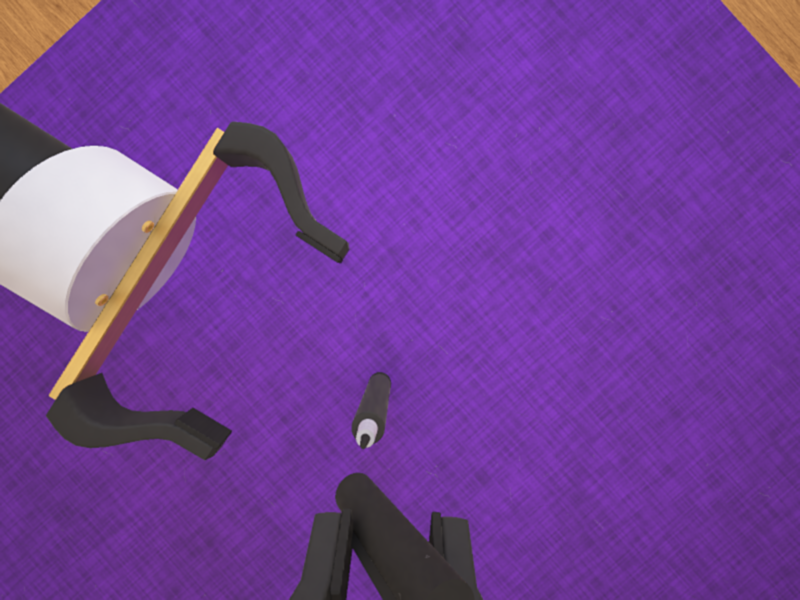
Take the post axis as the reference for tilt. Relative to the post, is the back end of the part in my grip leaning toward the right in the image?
Yes

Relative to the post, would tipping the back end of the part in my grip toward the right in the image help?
No

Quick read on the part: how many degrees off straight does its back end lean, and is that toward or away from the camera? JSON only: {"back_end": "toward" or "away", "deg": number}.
{"back_end": "toward", "deg": 8}

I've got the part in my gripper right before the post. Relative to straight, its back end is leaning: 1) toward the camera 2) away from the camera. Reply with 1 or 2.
1

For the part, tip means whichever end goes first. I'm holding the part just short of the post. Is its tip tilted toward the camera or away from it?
Away from the camera.

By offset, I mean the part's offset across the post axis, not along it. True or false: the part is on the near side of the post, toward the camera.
False

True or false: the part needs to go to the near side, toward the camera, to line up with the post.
True
